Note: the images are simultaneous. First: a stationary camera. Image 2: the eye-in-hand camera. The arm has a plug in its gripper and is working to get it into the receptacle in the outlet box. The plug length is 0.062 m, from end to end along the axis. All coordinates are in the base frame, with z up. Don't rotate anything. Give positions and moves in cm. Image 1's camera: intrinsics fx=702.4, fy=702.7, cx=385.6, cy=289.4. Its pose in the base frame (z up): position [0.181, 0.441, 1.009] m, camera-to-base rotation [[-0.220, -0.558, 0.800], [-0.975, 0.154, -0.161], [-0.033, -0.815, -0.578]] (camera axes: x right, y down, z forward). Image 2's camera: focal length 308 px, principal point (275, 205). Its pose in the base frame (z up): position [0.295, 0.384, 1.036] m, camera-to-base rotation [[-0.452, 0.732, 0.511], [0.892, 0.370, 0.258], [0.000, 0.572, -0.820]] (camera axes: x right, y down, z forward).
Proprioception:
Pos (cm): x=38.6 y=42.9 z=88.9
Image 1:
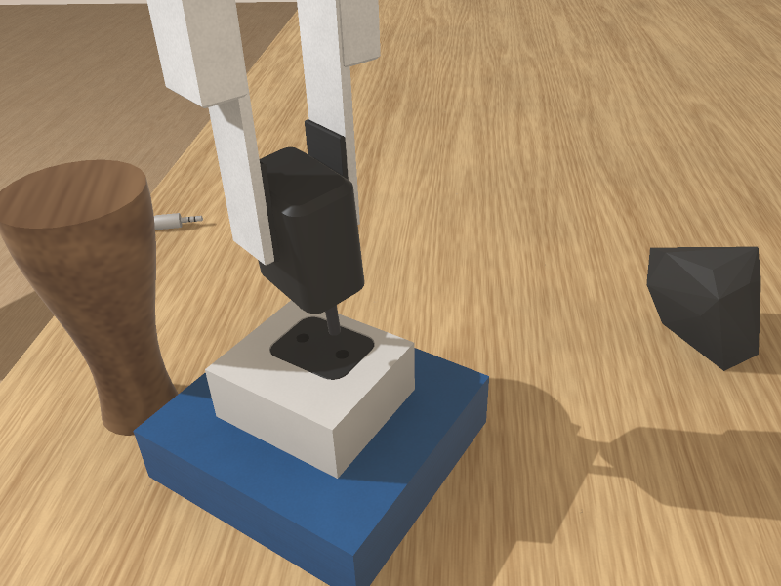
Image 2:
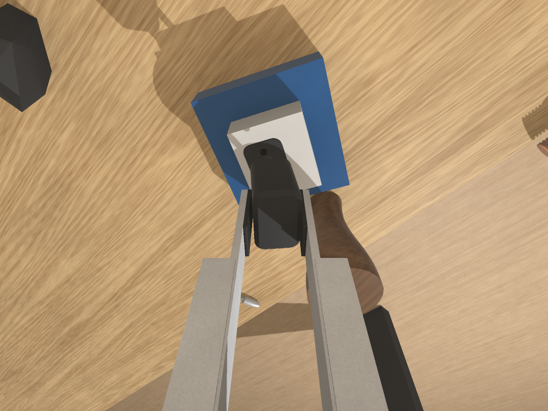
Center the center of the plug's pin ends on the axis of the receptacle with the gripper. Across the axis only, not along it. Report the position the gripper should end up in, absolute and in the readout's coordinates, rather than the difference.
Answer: x=38.8 y=42.9 z=88.9
